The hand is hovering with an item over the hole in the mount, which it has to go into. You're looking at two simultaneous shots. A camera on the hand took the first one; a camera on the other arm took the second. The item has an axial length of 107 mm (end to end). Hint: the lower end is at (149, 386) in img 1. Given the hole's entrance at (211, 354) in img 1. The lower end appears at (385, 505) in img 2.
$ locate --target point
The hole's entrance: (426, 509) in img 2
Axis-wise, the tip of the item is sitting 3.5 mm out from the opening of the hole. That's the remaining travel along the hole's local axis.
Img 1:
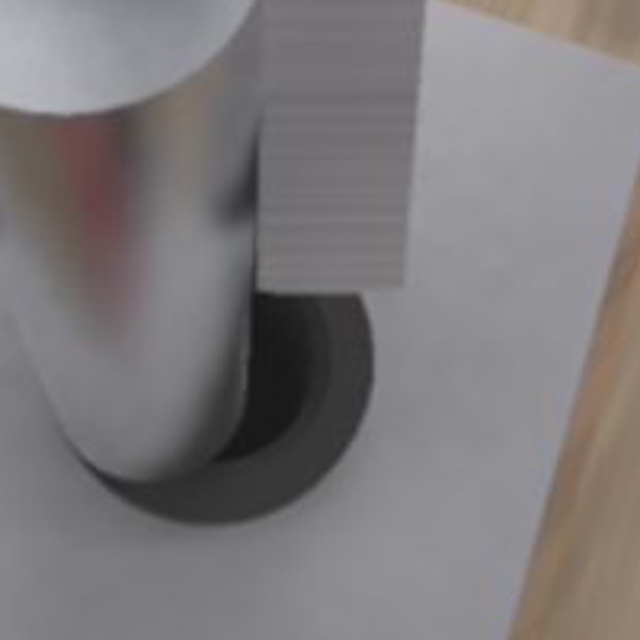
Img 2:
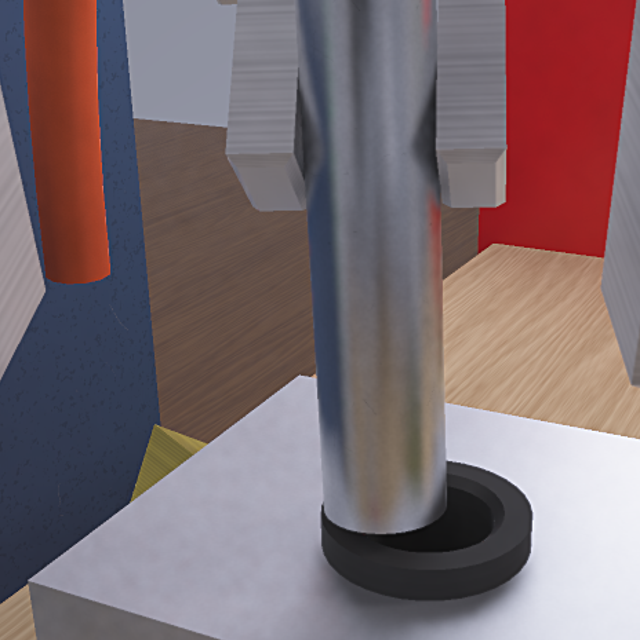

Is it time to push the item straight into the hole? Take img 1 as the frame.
No. Swing the item's top 2° to the right and 5° toward the bottom of the picture, pivoting on its lower end. Shift the item 7.9 mm to the right and 4.9 mm toward the top of the picture. Then slide it straight in.
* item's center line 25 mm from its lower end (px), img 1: (139, 328)
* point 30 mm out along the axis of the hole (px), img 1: (220, 300)
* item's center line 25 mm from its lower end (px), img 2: (380, 386)
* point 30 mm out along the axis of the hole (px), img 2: (428, 374)
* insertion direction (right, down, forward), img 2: [0.00, 0.93, 0.37]
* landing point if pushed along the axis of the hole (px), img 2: (385, 520)
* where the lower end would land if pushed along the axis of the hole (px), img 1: (150, 391)
